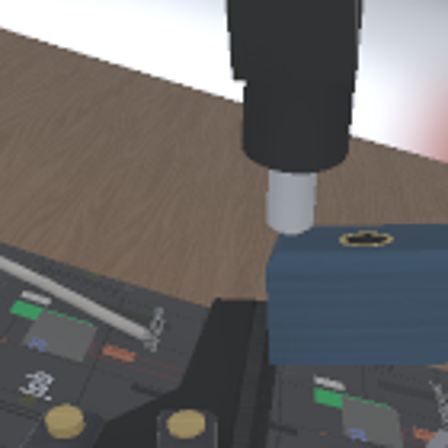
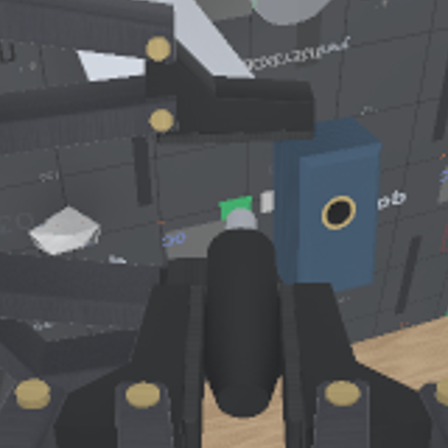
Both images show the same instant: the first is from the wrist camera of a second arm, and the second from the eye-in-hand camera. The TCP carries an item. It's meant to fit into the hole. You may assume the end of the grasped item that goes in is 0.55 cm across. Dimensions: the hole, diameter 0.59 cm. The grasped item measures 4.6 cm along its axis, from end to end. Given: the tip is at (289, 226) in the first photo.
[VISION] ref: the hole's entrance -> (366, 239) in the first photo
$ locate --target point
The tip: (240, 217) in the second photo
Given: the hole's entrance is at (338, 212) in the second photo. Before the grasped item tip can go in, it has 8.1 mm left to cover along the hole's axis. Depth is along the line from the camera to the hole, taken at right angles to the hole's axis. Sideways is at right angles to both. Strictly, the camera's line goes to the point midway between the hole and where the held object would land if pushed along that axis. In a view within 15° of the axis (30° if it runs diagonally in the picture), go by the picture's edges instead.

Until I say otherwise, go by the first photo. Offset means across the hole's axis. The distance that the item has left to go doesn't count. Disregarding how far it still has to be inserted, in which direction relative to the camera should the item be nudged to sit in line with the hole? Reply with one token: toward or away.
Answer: away
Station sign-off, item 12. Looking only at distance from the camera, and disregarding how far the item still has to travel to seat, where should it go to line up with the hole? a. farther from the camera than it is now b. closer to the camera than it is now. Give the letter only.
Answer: a
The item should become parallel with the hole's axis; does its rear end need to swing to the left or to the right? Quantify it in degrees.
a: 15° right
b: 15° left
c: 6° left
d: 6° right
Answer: c
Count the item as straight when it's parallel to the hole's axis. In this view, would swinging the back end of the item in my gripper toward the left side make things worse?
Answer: No
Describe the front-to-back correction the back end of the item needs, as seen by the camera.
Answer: Leaning away from the camera
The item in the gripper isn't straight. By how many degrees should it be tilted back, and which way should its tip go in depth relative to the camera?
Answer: 20°, tip toward the camera
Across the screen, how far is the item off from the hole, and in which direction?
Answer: 9.9 mm to the left
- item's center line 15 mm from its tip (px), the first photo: (297, 114)
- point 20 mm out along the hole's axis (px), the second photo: (383, 260)
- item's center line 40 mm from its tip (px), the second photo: (242, 372)
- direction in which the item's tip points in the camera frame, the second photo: [-0.03, -0.45, 0.89]
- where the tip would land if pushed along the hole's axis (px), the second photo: (226, 198)
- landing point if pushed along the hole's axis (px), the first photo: (291, 290)
